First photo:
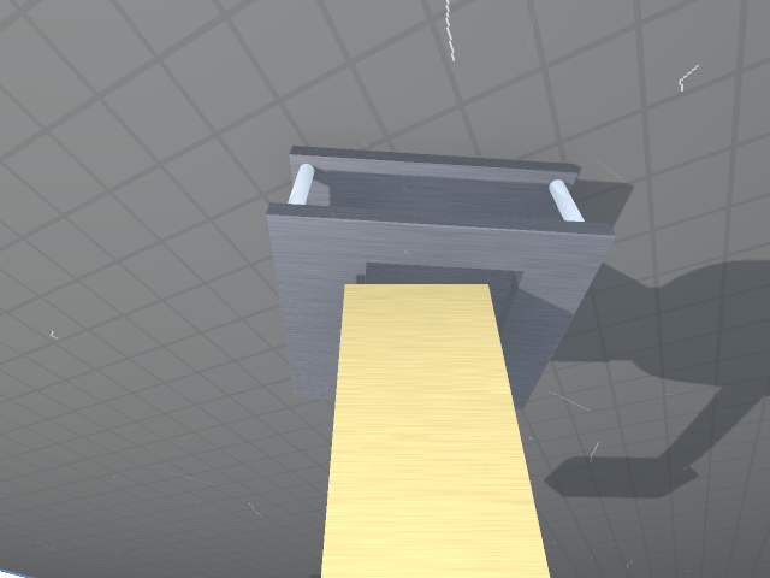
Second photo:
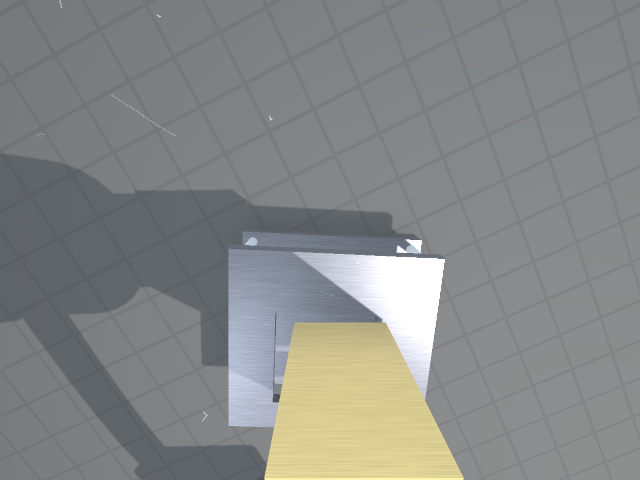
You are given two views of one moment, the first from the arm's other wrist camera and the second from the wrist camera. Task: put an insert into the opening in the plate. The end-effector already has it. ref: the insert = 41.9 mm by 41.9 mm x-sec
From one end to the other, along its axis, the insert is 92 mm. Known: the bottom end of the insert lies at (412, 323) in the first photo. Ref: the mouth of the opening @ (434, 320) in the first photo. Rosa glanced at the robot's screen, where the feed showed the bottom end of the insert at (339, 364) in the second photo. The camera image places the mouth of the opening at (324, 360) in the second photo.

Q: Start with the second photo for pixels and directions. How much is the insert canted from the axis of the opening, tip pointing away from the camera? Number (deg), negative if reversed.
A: 5
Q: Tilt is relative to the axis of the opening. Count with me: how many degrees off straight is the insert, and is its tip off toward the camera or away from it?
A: 5 degrees, away from the camera.
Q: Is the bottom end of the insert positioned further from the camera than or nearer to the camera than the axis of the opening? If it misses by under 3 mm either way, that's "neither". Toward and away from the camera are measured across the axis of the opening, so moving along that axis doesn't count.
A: neither
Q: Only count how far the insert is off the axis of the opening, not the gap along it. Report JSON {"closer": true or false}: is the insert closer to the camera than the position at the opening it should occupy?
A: {"closer": false}
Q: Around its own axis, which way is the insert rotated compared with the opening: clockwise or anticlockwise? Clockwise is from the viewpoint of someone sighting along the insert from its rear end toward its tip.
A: Anticlockwise
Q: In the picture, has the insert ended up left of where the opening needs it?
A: No
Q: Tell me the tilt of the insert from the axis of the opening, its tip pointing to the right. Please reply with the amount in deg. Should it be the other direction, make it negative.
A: 1
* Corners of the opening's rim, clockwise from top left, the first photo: (365, 261), (524, 271), (488, 366), (362, 359)
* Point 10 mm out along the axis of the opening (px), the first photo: (436, 343)
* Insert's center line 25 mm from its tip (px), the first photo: (416, 392)
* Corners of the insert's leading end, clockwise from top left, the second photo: (297, 324), (382, 324), (380, 403), (297, 403)
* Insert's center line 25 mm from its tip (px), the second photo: (343, 394)
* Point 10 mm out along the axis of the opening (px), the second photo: (324, 372)
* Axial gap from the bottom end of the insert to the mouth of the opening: 0.24 cm
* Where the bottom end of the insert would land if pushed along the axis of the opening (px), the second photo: (339, 361)
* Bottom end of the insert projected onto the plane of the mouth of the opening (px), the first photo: (412, 318)
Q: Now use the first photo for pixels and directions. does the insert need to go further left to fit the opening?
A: no
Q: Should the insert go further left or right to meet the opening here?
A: right
